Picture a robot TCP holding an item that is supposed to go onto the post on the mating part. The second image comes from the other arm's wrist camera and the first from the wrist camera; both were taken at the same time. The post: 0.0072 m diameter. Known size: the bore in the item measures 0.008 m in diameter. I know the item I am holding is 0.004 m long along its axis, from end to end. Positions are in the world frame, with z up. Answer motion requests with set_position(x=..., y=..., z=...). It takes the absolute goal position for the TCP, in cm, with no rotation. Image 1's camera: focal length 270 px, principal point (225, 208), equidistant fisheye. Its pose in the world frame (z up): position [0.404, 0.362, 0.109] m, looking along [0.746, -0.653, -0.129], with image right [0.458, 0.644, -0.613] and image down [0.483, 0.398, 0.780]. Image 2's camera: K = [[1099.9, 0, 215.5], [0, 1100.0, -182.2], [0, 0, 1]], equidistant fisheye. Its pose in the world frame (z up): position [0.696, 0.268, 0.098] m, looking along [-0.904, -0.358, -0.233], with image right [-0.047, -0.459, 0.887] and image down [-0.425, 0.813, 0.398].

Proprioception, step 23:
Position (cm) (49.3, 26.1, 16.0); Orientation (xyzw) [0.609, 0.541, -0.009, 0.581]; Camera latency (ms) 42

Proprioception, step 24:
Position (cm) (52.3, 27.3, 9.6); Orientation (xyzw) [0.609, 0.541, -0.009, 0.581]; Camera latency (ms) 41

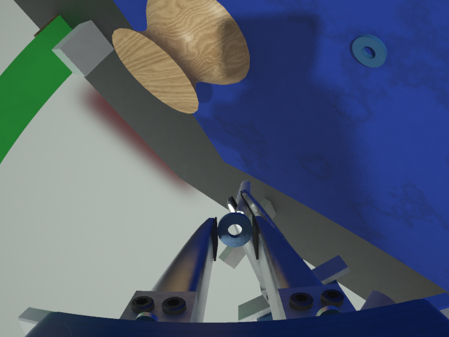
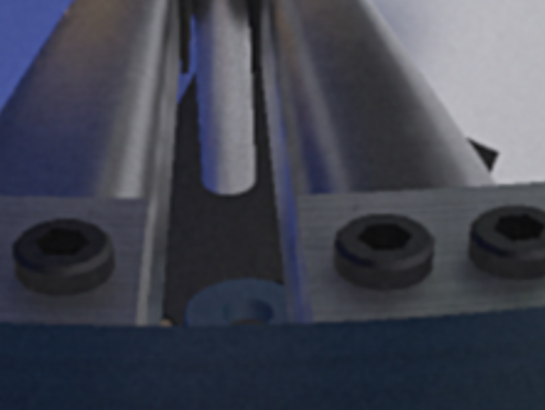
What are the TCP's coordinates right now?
(52.3, 27.3, 9.6)

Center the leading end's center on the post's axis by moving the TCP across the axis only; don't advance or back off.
set_position(x=52.3, y=27.4, z=9.4)

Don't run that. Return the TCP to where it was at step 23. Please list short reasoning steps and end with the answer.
Now at (52.3, 27.3, 9.6)
Move by (-3.0, -1.2, 6.4)
x: 52.3 - 3.0 = 49.3
y: 27.3 - 1.2 = 26.1
z: 9.6 + 6.4 = 16.0
=> set_position(x=49.3, y=26.1, z=16.0)
